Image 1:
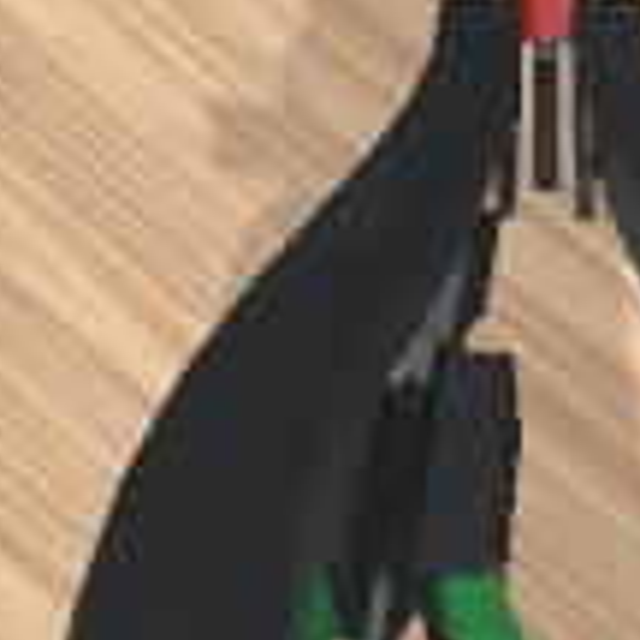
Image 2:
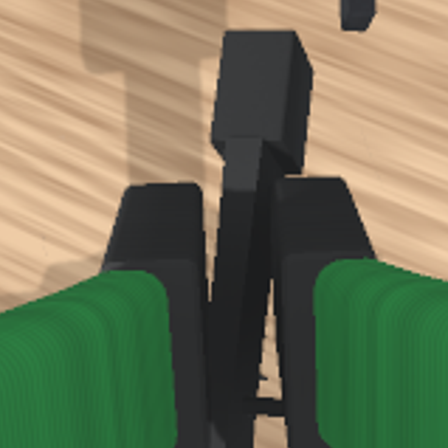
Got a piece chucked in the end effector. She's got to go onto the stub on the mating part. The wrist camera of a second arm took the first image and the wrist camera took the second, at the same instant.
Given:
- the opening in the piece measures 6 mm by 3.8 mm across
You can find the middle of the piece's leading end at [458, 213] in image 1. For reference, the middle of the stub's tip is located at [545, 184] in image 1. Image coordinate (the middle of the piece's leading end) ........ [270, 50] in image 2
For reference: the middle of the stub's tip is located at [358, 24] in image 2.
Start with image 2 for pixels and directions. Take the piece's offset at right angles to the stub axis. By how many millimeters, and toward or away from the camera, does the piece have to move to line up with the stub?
3 mm away from the camera.
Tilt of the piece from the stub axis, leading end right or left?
Right
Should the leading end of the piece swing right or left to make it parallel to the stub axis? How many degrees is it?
9° left
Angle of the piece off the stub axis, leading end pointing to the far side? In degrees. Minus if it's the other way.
7
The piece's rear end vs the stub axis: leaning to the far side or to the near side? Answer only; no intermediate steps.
Near side
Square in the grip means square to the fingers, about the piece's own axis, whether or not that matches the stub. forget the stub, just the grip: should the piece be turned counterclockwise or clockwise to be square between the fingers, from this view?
clockwise
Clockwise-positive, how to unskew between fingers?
+14°
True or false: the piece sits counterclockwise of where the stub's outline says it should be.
True.
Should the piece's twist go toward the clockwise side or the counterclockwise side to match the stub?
clockwise
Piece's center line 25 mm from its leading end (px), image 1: [424, 401]
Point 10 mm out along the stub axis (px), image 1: [545, 258]
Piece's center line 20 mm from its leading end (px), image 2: [251, 210]
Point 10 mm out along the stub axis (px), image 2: [364, 104]
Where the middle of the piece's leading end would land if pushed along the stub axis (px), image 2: [268, 21]
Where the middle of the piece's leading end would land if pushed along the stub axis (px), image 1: [458, 186]
